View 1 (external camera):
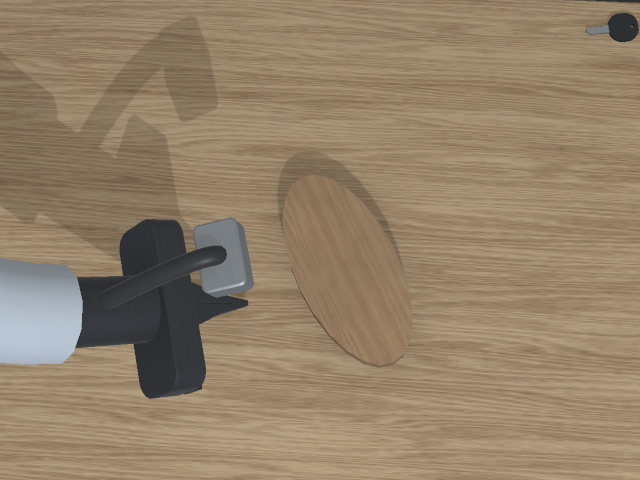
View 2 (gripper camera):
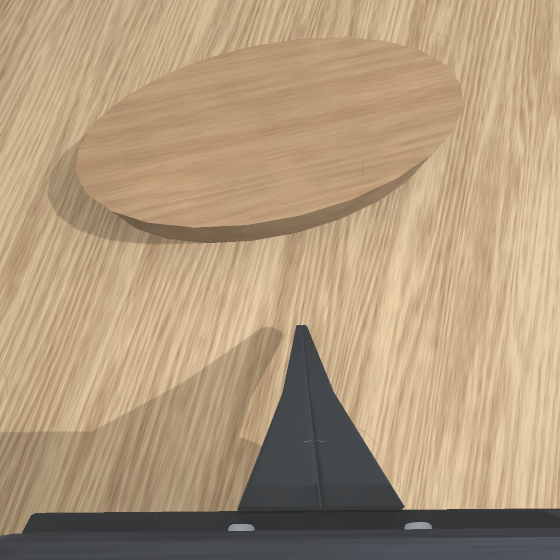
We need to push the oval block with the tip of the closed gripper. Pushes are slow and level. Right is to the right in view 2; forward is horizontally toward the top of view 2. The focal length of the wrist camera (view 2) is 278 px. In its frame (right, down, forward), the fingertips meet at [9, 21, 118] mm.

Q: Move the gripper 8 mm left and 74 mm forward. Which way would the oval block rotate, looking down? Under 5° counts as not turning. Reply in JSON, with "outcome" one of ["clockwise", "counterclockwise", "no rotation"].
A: {"outcome": "no rotation"}

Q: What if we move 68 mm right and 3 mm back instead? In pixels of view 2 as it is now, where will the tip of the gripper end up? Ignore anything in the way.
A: [461, 337]
